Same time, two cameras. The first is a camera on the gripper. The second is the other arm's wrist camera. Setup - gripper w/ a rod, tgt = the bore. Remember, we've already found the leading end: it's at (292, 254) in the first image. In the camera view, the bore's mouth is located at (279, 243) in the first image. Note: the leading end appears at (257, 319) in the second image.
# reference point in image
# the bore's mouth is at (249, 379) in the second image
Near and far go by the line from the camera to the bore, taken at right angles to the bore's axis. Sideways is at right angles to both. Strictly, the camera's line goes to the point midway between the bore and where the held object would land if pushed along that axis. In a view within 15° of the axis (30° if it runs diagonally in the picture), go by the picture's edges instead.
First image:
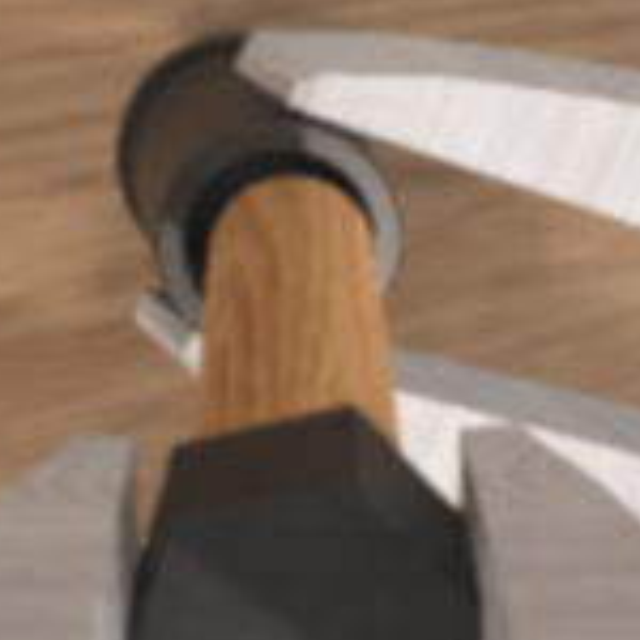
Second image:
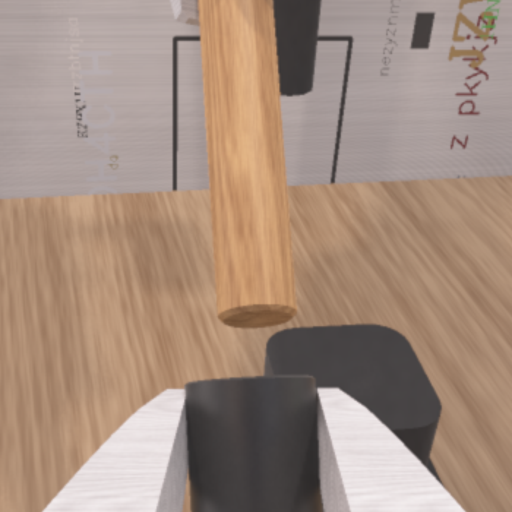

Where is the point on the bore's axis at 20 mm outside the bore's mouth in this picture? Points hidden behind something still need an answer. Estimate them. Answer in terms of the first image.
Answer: (308, 310)
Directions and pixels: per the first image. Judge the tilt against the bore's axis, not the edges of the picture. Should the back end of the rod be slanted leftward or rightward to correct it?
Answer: It should be slanted rightward.
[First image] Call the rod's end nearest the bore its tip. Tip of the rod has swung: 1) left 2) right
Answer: 2
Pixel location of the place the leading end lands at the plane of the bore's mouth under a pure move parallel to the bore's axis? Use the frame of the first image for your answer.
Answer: (276, 220)
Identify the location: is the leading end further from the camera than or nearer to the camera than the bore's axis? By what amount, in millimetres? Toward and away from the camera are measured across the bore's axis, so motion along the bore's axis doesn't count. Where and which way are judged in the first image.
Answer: Nearer, 2.2 mm
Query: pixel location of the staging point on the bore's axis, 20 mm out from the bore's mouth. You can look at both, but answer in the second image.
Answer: (244, 270)
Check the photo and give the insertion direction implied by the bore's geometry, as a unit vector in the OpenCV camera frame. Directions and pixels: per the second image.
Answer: [0.05, 1.00, -0.05]
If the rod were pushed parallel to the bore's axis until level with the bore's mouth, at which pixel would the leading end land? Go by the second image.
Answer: (260, 379)
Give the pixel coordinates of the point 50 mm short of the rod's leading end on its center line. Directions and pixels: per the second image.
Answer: (239, 68)
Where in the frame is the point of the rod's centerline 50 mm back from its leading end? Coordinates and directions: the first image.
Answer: (296, 438)
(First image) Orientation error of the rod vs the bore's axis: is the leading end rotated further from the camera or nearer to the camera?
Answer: Further
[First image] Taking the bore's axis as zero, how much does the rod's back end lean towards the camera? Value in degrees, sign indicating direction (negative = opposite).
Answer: 5
